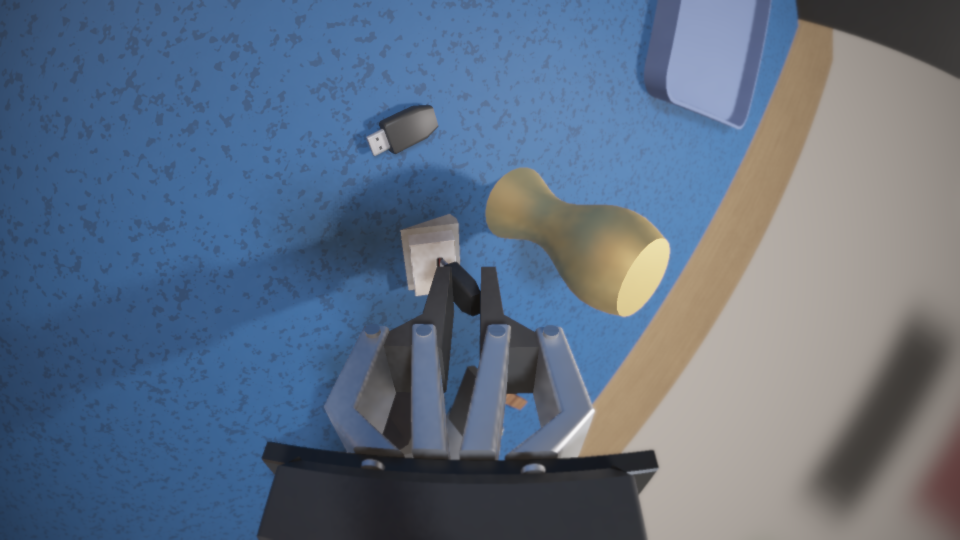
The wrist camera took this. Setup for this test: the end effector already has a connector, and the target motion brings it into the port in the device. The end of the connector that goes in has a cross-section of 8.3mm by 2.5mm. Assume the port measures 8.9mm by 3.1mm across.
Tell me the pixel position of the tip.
[442, 267]
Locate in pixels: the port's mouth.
[440, 266]
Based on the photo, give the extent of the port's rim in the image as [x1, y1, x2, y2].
[436, 257, 444, 274]
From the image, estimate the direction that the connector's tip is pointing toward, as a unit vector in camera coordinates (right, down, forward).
[-0.51, -0.47, 0.72]
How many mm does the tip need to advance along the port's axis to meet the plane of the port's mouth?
7.8 mm
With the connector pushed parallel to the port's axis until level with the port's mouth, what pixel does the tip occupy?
[440, 257]
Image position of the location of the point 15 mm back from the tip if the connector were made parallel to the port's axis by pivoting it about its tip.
[448, 290]
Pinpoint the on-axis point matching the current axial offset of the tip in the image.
[442, 276]
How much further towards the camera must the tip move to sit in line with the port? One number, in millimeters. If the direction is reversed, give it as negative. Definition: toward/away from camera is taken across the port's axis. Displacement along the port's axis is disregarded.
-4.2
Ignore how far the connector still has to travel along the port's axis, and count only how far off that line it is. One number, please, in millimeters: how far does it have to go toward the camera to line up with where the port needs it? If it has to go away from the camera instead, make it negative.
-4.2 mm
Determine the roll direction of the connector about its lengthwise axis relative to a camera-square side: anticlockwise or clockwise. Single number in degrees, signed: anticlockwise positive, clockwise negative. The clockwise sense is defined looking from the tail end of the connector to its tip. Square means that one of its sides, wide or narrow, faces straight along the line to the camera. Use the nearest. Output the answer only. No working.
-30
